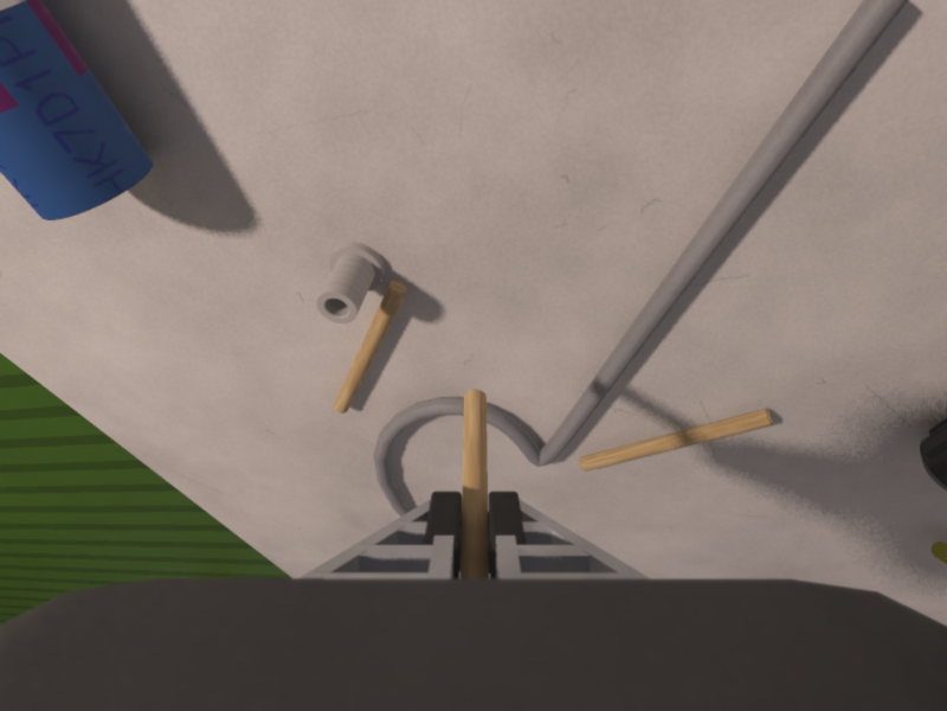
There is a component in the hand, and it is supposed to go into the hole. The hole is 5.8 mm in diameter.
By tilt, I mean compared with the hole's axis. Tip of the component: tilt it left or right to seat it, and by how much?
Right by 8°
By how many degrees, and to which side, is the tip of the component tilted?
8° to the left
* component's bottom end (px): (475, 394)
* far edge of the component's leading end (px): (472, 399)
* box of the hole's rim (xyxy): [325, 299, 348, 317]
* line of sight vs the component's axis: 50°
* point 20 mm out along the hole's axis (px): (307, 368)
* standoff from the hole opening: 14 mm
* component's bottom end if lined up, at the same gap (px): (316, 349)
